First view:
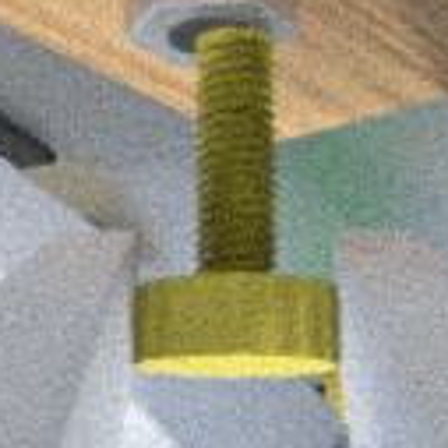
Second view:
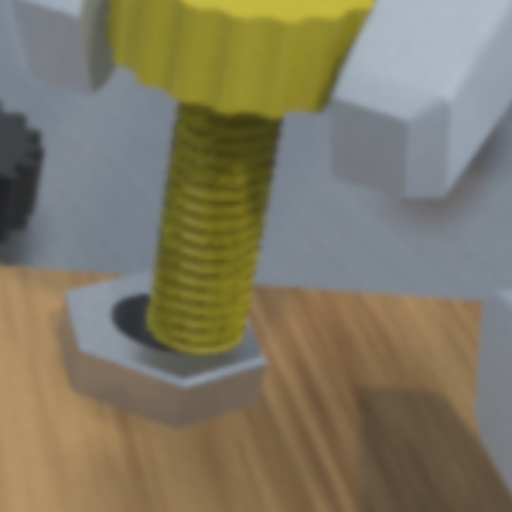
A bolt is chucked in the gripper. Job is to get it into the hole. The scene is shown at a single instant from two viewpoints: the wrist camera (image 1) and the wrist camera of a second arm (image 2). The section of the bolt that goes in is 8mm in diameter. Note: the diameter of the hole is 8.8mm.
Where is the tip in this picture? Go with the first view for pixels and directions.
[236, 40]

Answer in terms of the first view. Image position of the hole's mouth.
[211, 37]

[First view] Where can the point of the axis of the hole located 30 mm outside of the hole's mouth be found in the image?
[217, 341]

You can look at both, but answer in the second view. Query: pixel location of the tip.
[195, 326]

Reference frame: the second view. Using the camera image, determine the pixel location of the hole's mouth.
[165, 322]

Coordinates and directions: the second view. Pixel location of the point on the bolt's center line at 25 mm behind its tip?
[240, 42]

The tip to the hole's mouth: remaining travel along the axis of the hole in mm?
0.5 mm

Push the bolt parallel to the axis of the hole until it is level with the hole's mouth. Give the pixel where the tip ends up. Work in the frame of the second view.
[193, 332]

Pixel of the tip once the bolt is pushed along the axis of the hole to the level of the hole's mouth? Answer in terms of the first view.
[236, 35]

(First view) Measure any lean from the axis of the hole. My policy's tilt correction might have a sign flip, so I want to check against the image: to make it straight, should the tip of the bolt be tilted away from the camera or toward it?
The tip should be tilted away from the camera.

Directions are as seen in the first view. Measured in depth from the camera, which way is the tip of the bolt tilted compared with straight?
Toward the camera

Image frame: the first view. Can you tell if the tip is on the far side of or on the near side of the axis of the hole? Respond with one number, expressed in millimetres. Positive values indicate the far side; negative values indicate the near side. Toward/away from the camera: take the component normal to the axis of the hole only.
-0.2

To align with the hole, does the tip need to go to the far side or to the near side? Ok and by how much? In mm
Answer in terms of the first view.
far side, 0.2 mm

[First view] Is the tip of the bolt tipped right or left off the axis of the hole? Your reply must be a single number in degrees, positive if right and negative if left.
1.3

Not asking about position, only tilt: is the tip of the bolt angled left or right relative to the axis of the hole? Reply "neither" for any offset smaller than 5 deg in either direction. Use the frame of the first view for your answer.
neither

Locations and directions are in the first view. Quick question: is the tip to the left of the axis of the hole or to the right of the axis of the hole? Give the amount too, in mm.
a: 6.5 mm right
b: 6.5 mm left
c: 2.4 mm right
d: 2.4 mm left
c

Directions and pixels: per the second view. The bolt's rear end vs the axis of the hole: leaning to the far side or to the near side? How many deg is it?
near side, 5.2 deg

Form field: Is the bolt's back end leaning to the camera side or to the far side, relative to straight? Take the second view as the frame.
The back end leans 5.2° to the camera side.
